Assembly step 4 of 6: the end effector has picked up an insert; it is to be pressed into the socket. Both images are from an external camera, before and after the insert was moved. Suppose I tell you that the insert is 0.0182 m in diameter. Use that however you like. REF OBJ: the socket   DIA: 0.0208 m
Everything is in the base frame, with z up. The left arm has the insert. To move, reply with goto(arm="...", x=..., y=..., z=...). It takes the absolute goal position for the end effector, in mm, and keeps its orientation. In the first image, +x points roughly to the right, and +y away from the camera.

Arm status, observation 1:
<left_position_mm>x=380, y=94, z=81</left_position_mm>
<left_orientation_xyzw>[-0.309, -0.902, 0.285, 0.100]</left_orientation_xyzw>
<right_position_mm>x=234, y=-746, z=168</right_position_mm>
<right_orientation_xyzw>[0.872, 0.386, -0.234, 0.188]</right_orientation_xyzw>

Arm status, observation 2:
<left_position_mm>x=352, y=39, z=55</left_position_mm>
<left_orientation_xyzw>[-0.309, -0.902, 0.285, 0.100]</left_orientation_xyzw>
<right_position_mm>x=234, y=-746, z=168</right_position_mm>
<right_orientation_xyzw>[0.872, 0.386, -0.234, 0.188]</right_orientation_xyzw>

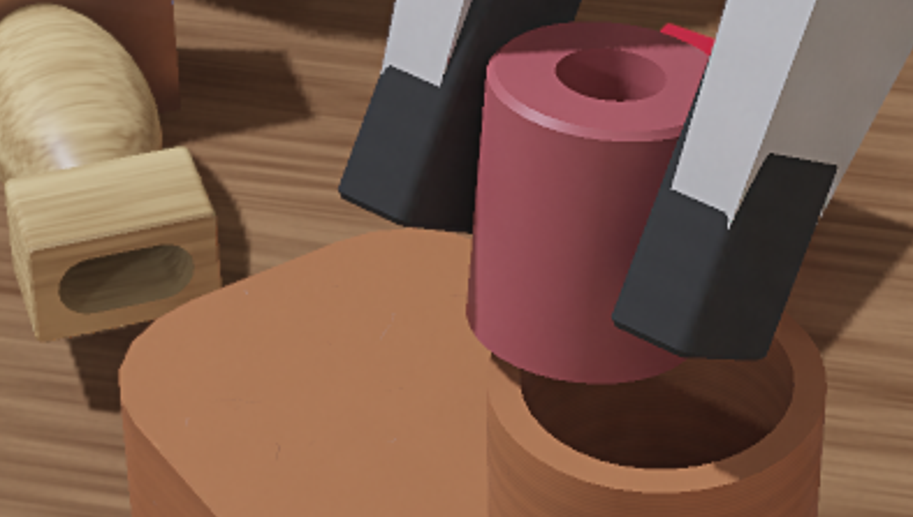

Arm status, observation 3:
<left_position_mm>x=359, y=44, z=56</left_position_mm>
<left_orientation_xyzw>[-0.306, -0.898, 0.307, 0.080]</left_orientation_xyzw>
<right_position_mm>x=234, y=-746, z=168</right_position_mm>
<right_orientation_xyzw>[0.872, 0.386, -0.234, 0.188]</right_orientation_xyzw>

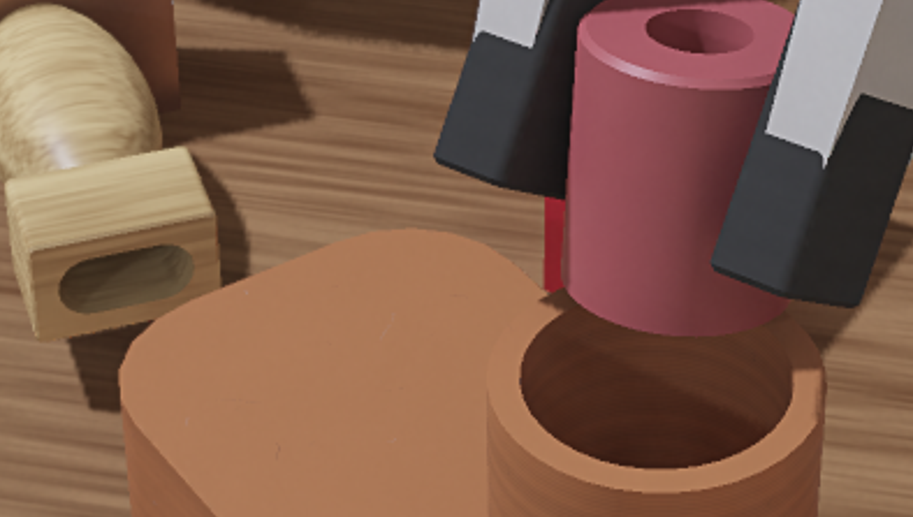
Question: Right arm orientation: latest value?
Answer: [0.872, 0.386, -0.234, 0.188]
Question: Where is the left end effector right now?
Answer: x=359, y=44, z=56
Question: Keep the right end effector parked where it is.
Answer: goto(arm="right", x=234, y=-746, z=168)
